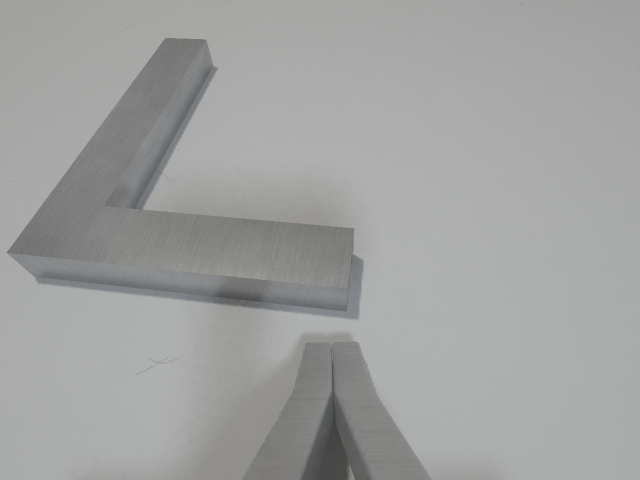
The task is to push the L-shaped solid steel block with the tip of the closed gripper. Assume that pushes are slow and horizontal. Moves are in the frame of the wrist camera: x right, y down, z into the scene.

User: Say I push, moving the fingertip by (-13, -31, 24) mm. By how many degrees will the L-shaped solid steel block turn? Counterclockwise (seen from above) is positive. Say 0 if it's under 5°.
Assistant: 10
